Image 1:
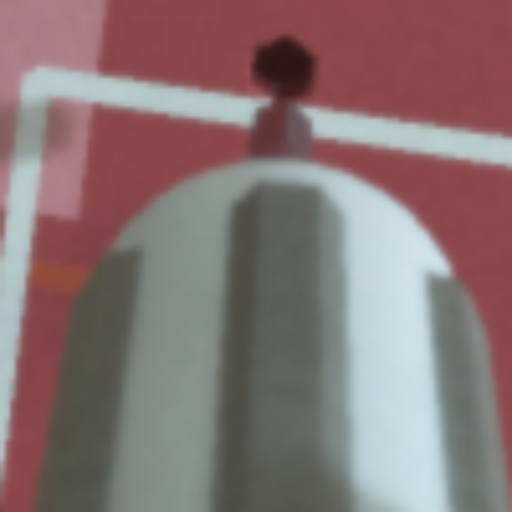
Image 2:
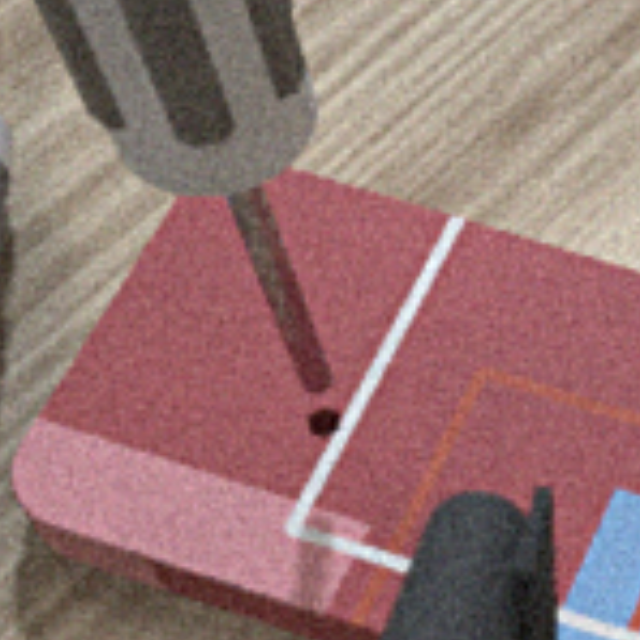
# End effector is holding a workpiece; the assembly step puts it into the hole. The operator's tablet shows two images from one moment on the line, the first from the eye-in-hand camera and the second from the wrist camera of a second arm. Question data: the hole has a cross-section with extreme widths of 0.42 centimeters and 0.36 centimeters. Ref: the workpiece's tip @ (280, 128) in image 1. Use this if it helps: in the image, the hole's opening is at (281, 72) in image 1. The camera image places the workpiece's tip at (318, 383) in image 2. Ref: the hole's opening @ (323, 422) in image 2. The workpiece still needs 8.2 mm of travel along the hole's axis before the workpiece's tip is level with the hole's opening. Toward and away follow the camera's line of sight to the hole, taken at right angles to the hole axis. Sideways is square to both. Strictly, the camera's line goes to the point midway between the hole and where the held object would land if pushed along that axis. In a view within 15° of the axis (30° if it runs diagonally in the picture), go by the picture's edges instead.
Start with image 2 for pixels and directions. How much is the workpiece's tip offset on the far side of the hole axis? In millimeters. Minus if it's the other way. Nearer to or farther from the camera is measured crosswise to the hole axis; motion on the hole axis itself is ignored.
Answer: -0.7

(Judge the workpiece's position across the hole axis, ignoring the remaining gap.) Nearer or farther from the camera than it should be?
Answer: nearer

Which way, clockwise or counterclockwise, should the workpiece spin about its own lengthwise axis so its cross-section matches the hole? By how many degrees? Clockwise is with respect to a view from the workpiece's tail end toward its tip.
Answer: counterclockwise, 3°
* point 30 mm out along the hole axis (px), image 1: (283, 225)
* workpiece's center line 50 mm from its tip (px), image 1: (273, 414)
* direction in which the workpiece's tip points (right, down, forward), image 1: [-0.01, -0.45, 0.89]
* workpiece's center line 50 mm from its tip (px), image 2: (185, 38)
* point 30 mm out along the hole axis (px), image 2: (264, 252)
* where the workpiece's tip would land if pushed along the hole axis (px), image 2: (332, 424)
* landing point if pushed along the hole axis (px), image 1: (279, 89)

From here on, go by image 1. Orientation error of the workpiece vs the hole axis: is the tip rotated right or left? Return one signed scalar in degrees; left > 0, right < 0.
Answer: 0

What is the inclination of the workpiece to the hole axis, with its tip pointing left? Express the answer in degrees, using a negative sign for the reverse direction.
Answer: 0
